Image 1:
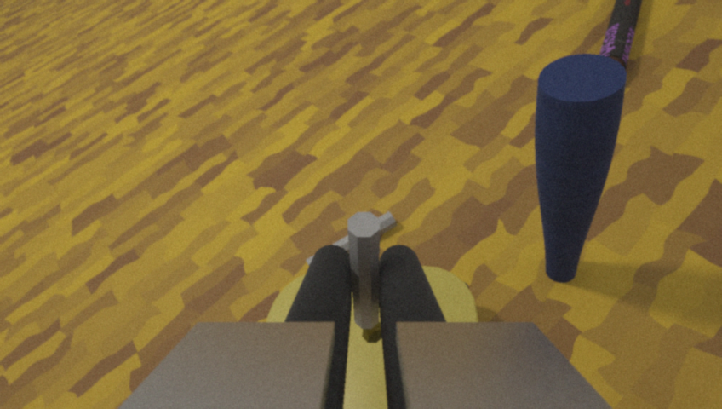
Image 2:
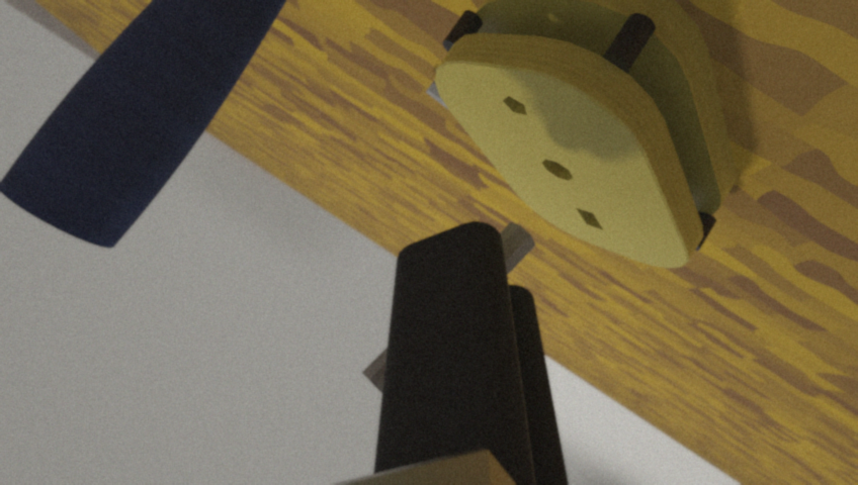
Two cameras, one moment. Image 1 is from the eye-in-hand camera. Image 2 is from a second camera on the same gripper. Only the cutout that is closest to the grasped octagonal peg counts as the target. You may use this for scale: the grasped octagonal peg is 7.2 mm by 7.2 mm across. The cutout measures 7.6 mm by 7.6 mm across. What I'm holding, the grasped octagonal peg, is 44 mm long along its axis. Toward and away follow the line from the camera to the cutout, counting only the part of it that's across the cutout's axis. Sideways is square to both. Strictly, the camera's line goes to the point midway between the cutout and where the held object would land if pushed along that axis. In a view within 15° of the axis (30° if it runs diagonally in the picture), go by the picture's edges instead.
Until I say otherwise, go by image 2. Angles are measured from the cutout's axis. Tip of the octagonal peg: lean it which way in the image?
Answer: Left

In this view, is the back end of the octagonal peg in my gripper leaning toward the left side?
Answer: Yes

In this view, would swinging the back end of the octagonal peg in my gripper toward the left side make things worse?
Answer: Yes

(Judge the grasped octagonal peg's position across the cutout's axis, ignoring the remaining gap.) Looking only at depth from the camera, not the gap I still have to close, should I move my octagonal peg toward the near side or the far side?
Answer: Toward the far side.

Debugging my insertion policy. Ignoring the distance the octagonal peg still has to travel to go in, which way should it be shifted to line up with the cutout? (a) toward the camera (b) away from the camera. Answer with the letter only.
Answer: b

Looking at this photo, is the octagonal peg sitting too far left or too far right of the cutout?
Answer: It's sitting too far right.

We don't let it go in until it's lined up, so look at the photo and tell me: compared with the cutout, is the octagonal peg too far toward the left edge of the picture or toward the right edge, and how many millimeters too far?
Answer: Toward the right edge, 1.2 mm

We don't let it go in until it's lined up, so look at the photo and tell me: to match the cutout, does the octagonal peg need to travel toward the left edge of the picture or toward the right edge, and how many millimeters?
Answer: Toward the left edge, 1.2 mm

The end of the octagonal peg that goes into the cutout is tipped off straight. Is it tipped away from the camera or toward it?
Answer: away
